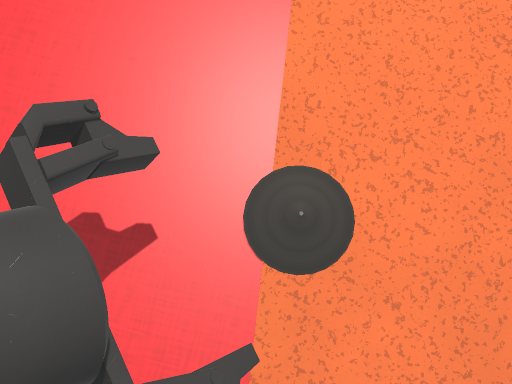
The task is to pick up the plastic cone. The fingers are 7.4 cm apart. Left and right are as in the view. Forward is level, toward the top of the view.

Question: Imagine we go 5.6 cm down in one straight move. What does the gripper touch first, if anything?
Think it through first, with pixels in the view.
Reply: Path of the gripper's tip: (194, 251) to (205, 269)
Height above the table: 4.9 cm to -0.7 cm
After 4.4 cm, a finger hits the table at (153, 183).
Answer: The table
